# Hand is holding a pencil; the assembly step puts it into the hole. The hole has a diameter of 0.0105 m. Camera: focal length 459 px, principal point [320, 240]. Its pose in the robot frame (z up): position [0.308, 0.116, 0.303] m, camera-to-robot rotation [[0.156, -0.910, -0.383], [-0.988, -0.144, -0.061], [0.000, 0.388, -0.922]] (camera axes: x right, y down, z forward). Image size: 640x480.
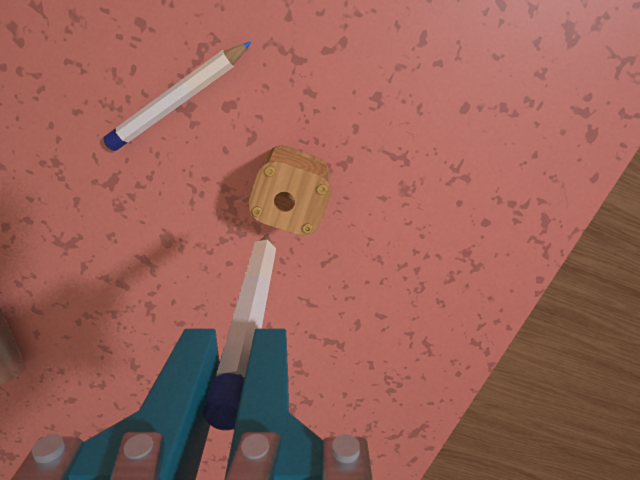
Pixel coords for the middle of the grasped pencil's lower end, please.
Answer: [267, 235]
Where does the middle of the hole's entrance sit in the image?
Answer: [284, 202]
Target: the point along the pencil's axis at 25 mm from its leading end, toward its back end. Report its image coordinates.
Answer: [260, 264]
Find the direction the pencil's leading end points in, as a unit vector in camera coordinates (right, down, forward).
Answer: [-0.01, -0.42, 0.91]
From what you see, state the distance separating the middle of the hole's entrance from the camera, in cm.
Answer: 22.5 cm
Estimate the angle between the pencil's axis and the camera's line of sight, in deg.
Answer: 25
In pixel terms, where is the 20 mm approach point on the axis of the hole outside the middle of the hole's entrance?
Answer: [281, 215]
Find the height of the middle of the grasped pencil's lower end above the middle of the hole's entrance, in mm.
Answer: 44.4
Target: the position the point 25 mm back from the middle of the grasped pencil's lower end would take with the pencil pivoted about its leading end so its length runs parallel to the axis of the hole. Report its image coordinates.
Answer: [259, 262]
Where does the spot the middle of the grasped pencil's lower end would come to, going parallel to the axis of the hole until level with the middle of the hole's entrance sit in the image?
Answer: [277, 200]
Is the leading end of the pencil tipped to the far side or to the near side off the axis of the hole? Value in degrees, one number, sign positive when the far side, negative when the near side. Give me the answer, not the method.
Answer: -2
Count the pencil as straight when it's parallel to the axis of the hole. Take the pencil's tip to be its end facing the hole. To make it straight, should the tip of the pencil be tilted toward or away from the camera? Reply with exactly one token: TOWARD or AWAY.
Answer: AWAY
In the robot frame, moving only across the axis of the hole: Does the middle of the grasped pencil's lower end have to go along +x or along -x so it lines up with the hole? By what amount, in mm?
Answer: 0.2 mm -x
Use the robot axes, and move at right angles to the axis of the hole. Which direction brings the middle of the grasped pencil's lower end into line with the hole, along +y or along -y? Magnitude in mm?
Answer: 3.6 mm -y
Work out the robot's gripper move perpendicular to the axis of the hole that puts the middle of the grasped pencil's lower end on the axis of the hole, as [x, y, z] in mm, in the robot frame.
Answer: [-0.2, -3.6, 0.0]
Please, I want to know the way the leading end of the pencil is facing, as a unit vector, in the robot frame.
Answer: [0.03, 0.01, -1.00]
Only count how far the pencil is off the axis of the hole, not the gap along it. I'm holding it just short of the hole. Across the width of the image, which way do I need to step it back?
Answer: To the right.
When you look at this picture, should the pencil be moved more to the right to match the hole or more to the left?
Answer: right
